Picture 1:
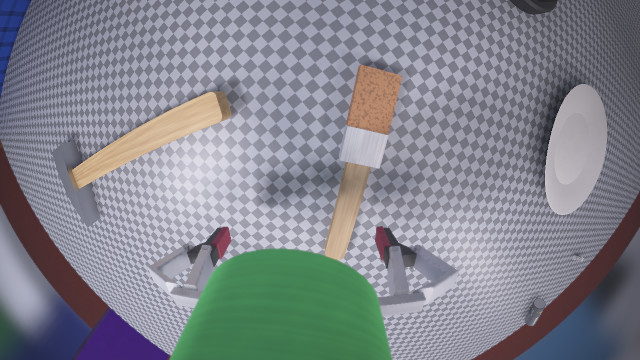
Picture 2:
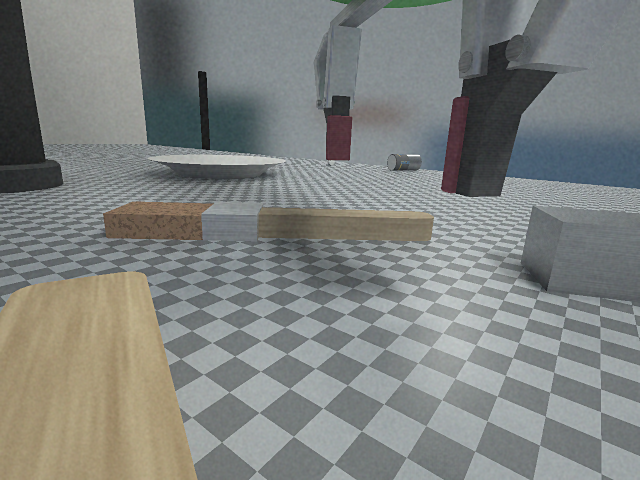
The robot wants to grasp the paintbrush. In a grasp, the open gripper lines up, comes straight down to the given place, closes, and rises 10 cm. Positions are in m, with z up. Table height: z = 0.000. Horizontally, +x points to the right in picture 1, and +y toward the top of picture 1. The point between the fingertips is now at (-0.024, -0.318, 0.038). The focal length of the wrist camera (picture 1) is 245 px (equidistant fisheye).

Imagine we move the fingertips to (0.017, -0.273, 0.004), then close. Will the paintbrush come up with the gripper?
Yes.

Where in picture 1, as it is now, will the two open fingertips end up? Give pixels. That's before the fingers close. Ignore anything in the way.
(285, 162) and (420, 161)

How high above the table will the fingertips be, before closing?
0.004 m
